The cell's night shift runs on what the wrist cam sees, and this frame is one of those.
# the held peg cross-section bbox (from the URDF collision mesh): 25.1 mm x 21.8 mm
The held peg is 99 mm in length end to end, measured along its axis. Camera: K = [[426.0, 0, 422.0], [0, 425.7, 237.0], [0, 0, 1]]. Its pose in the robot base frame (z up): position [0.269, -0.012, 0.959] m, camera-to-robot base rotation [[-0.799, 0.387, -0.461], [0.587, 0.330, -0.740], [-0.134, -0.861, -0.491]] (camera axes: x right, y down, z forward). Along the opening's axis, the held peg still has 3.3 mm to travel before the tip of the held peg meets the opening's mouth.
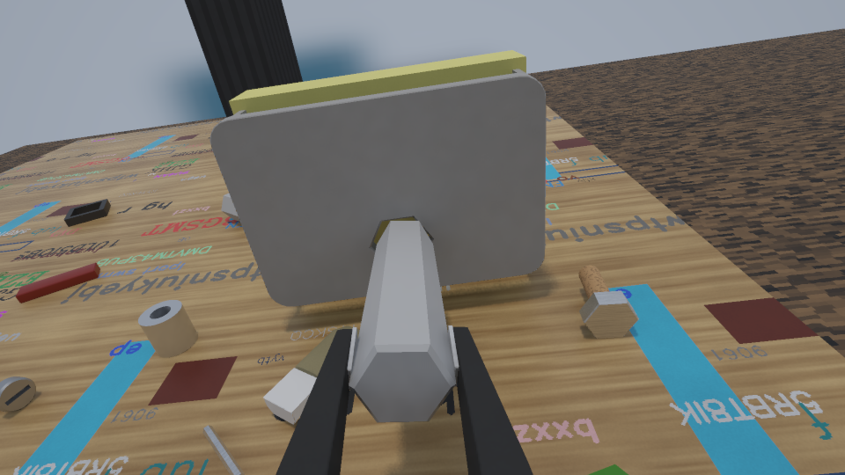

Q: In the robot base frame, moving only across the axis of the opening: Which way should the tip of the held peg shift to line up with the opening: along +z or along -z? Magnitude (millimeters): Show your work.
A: Move right ≈ -1.5 mm, along [-0.82, 0.55, -0.14]
Move to the far side ≈ 2.0 mm, along [0.12, -0.08, -0.99]
z: -1.5 × -0.14 + 2.0 × -0.99 = -1.8 mm
=> -z, 1.8 mm

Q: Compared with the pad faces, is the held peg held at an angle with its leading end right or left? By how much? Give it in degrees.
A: right, 1°

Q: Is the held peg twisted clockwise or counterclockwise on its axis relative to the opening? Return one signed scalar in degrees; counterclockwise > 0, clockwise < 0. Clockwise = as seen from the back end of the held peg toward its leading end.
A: -9

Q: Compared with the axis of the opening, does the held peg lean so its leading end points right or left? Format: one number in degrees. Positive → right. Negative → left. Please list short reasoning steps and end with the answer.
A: Leading end at (405, 243)
50 mm back along its center line: (404, 293)
If it were straight, that would be at (406, 315)
The difference has a component of 2.1 px left
At about 2.91 px/mm, that's 2.1 / 2.91 = 0.7 mm
Its back end leans asin(0.7 / 50) = 1° that way, so its leading end points right
=> +1

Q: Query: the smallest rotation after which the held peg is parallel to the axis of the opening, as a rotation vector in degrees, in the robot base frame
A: [-9, 6, -1]

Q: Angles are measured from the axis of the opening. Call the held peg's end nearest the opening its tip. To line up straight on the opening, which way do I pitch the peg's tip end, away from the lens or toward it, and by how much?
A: Toward the lens, 10°

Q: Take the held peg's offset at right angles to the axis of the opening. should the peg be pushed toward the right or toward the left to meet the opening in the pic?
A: toward the left

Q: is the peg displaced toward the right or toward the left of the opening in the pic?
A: toward the right

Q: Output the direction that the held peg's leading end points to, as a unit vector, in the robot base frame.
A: [-0.53, -0.83, -0.18]

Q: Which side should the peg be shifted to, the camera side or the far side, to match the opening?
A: The far side, 2.0 mm.

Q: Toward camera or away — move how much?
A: 2.0 mm away from the camera.
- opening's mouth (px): (401, 243)
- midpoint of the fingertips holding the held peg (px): (403, 335)
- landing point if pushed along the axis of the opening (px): (404, 239)
